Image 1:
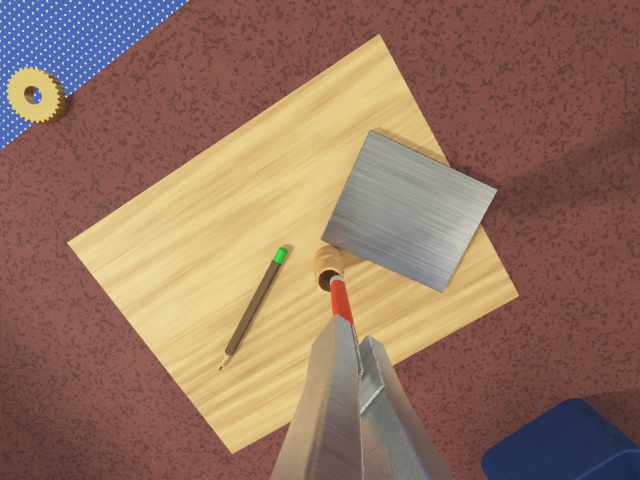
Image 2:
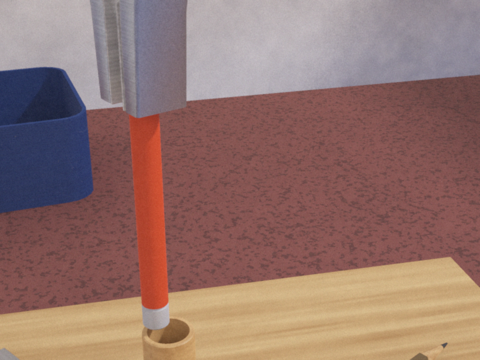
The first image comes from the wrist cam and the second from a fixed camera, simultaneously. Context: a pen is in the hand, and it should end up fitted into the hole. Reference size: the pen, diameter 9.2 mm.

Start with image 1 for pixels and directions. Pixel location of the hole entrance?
(329,280)
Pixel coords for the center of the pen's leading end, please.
(336,281)
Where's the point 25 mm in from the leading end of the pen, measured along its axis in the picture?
(339,295)
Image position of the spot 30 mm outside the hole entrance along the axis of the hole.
(331,297)
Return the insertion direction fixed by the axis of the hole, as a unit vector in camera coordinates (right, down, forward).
[0.00, -0.19, 0.98]
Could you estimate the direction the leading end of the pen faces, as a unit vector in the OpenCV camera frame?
[0.00, -0.19, 0.98]
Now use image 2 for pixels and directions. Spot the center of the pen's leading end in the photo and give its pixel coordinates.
(156,324)
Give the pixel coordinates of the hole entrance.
(168,330)
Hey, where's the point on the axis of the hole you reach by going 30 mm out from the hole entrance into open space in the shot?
(164,255)
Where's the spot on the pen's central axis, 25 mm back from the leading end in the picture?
(152,261)
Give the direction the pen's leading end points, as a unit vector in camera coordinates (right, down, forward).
[0.00, 0.91, 0.41]
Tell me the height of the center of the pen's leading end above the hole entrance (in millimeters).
1.8
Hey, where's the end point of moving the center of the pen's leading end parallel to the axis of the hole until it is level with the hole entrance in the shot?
(156,328)
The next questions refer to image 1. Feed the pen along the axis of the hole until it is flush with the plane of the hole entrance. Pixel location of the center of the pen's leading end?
(336,280)
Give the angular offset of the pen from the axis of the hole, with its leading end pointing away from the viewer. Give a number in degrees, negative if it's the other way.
0.0
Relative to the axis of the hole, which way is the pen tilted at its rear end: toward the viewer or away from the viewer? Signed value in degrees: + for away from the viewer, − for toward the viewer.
0.0
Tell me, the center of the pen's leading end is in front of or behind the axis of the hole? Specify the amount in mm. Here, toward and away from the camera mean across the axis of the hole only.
0.6 mm behind
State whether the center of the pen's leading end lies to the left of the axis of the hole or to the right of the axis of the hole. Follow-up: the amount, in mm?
4.4 mm right
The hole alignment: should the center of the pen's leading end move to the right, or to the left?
left
